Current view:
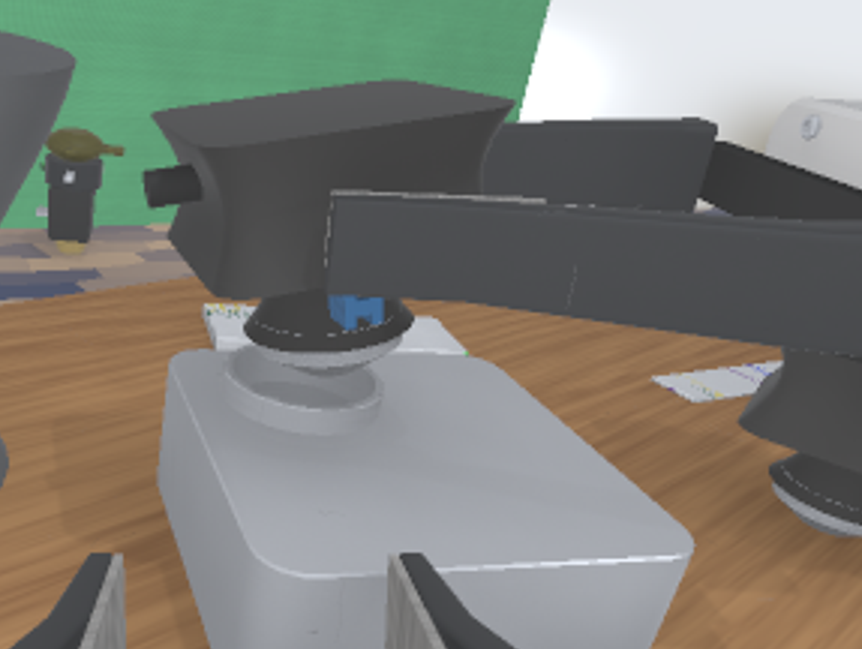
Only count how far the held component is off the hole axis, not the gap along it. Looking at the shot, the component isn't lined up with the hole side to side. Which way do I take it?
Left
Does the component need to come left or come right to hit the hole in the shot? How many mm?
Left, 5.2 mm
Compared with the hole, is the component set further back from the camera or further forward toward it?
Further forward
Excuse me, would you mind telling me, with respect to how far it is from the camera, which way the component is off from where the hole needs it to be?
Too near the camera
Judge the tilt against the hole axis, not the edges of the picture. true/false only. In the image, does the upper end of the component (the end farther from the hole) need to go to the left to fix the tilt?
false
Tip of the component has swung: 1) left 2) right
2
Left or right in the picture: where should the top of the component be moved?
Right
